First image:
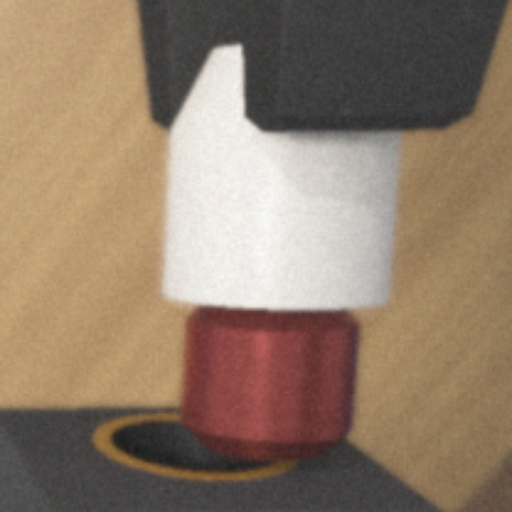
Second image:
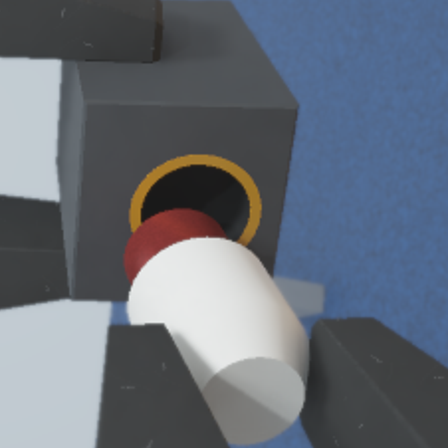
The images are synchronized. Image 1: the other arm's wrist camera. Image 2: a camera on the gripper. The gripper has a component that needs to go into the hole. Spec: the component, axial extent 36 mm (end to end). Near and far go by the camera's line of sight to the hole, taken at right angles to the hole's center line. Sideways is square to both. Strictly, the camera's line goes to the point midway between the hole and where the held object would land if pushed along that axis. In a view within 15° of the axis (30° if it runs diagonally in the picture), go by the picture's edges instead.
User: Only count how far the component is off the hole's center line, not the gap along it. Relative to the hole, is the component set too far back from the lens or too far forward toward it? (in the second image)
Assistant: Too far back from the lens, 4.0 mm.
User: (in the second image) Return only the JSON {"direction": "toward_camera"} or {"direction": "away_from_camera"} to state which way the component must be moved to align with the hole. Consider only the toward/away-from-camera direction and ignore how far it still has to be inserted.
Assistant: {"direction": "toward_camera"}
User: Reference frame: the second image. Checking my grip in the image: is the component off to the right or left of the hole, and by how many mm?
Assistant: Left, 4.6 mm
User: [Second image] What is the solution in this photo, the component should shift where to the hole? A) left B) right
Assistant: B
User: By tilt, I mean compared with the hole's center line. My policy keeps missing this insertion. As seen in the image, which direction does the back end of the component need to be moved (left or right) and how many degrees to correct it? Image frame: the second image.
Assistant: Left, 6 degrees
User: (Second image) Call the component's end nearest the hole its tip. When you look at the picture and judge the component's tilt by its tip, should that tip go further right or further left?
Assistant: The tip should go further right.
